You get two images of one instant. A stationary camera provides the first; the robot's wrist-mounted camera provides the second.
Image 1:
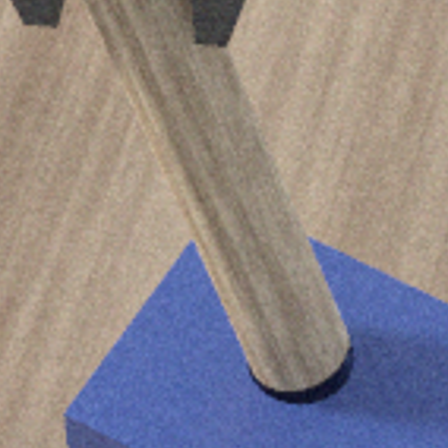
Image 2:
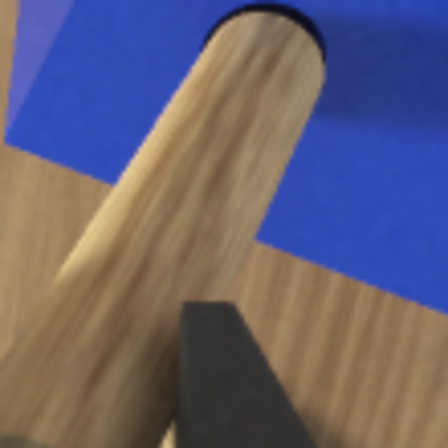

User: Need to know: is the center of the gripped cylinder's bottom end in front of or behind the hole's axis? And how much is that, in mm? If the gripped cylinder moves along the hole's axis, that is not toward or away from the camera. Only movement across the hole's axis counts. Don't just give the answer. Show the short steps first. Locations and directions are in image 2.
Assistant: Image 2: tip at (263, 68), hole at (263, 58)
Image 1: tip at (299, 350), hole at (300, 358)
Let g be the gap along the axis, d the offset away from image 2's camera, and s the offset to the right in image 2
s ≈ -0.1 mm
In image 2 it looks 0.9 mm out along the axis: 0.48 g + 0.88 d = 0.9
In image 1 it looks 0.9 mm out along the axis: 0.53 g - 0.84 d + 0.06 s = 0.9
Solving: g = 1.8 mm, d = 0.0 mm
So: 0.0 mm
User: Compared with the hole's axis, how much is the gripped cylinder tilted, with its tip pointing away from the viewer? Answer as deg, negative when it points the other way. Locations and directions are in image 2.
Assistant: 9
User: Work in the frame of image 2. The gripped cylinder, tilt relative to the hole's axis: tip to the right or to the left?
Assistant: Right
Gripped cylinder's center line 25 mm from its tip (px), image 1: (231, 195)
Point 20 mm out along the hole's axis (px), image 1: (299, 252)
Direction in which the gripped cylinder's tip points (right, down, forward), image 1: [0.24, 0.72, 0.65]
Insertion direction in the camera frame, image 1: [-0.03, 0.64, 0.76]
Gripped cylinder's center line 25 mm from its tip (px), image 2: (198, 187)
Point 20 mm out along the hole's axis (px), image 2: (283, 176)
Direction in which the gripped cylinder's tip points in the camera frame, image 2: [0.32, -0.35, 0.88]
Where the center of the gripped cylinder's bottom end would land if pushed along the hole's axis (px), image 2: (262, 59)
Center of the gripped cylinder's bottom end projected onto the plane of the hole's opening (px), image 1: (299, 359)
